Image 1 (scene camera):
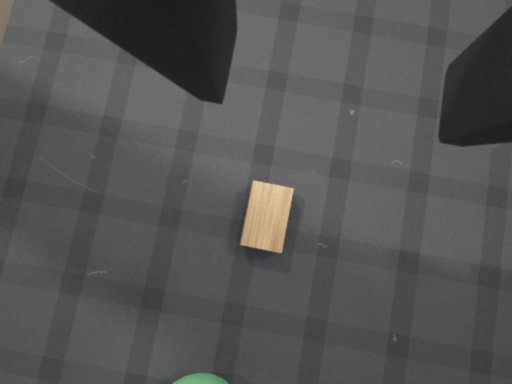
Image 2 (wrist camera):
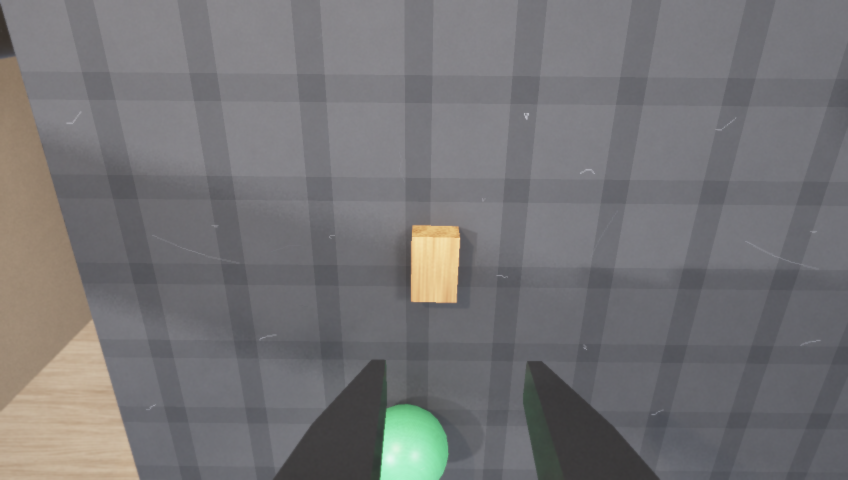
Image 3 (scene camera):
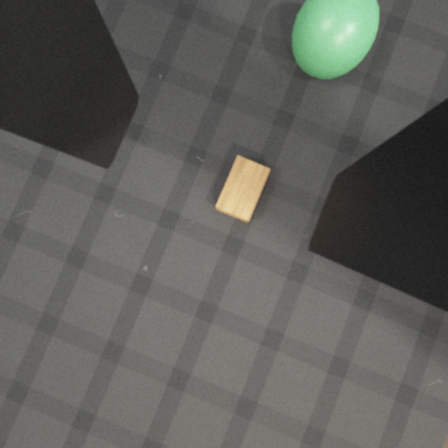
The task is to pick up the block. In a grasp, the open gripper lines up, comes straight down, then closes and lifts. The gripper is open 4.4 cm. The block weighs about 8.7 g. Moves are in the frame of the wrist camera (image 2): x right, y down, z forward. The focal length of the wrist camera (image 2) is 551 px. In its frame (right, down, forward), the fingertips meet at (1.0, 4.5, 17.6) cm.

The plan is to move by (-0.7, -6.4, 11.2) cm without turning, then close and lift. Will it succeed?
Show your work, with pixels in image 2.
Open fingertips: (388, 202) and (472, 203)
Their height above the table: 0.6 cm
Way in: clear.
Between the pads: nothing. They close 0.7 cm to the side of it.
Answer: No.
